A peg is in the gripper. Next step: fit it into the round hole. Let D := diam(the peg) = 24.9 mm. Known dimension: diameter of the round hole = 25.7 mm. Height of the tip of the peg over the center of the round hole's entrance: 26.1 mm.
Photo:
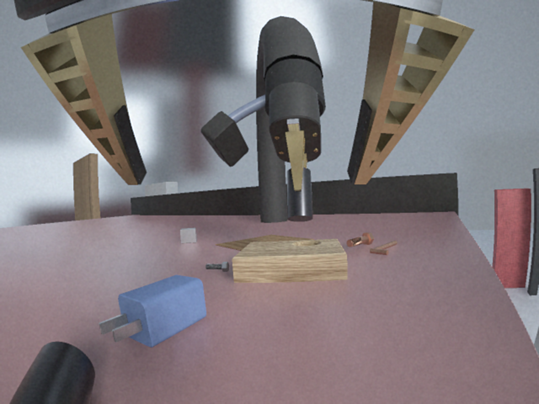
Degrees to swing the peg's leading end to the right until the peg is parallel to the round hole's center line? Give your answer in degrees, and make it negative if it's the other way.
1
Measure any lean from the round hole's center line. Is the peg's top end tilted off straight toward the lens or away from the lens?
Away from the lens, 20 degrees.
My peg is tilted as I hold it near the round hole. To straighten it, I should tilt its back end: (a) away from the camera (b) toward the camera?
b
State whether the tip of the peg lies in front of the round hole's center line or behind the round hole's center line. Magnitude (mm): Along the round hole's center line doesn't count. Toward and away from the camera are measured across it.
Can't tell exactly from this view: probably between 26 mm in front and 2 mm in front. A closer look or another angle would help.
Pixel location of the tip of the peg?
[300, 218]
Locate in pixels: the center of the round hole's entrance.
[306, 243]
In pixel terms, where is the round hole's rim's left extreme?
[294, 243]
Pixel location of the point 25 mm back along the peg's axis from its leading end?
[299, 194]
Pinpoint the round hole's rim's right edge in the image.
[319, 242]
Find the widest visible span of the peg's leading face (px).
25 px
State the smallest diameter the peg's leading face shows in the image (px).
6 px
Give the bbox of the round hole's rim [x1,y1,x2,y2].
[294, 241, 319, 245]
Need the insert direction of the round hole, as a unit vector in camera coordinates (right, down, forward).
[0.06, 1.00, 0.03]
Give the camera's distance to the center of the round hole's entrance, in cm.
28.6 cm
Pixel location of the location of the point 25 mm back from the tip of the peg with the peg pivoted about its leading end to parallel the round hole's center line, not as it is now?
[298, 193]
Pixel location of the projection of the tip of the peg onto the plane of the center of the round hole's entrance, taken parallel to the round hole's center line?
[301, 245]
